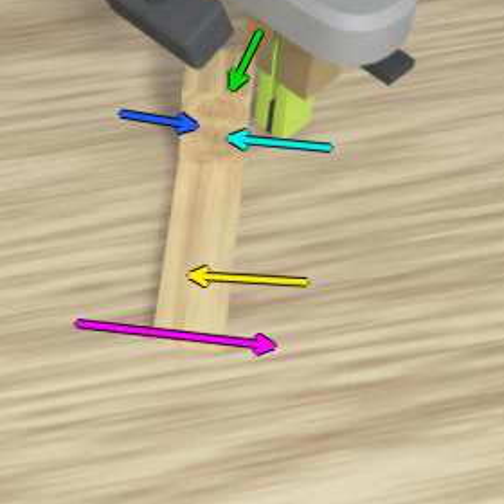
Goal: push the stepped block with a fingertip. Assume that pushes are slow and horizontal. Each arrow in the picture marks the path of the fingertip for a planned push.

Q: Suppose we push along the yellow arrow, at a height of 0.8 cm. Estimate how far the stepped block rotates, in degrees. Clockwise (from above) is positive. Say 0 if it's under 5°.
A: 23
